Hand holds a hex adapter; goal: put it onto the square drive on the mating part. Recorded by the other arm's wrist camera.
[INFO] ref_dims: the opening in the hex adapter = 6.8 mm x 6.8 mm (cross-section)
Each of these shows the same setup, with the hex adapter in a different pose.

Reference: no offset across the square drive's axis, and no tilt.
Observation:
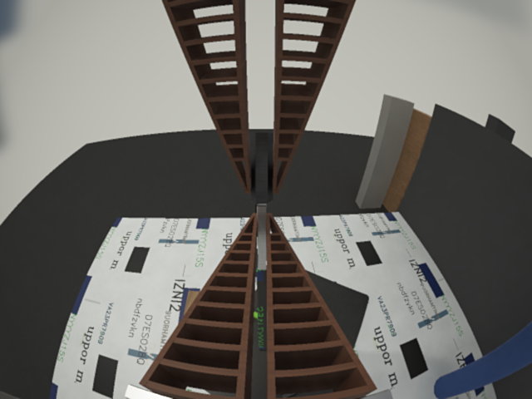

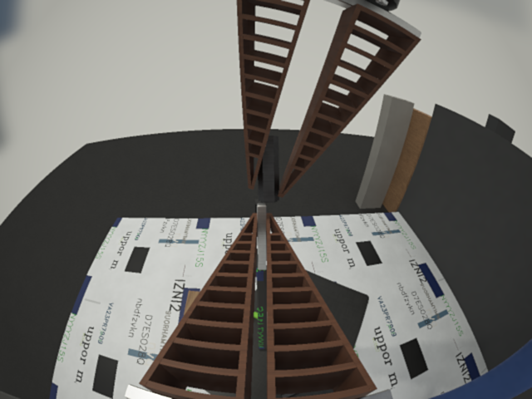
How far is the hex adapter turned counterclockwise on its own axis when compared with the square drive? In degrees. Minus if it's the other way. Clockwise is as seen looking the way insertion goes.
0
